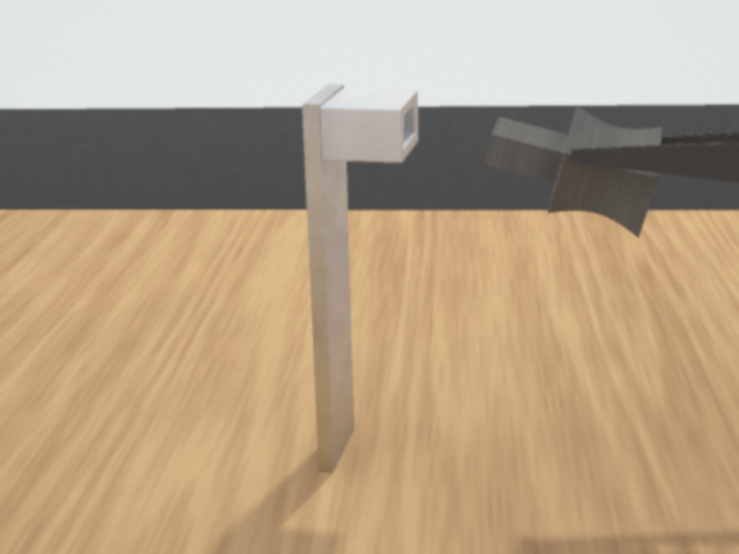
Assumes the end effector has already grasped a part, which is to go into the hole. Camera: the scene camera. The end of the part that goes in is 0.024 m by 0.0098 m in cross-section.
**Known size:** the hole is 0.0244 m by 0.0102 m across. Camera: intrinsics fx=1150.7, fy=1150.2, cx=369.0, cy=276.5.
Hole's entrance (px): (409, 125)
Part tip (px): (492, 138)
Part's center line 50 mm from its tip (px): (637, 176)
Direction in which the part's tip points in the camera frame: [-0.95, -0.27, 0.12]
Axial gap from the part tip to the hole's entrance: 29.1 mm
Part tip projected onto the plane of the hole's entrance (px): (407, 136)
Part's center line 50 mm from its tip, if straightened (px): (643, 142)
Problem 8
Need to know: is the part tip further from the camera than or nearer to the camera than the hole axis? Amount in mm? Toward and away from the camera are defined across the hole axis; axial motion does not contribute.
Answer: Hard to tell from this view: probably between 7.0 mm nearer and 3.0 mm further. A closer look or another angle would help.
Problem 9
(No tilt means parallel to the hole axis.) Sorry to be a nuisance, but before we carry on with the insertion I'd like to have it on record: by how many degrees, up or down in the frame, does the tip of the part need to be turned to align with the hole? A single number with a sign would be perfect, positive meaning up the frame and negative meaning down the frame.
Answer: -13°
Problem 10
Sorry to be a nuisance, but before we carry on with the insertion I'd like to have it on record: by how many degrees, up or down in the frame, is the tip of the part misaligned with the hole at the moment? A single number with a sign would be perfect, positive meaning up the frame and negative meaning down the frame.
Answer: +13°
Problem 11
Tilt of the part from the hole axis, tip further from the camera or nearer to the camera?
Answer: Nearer
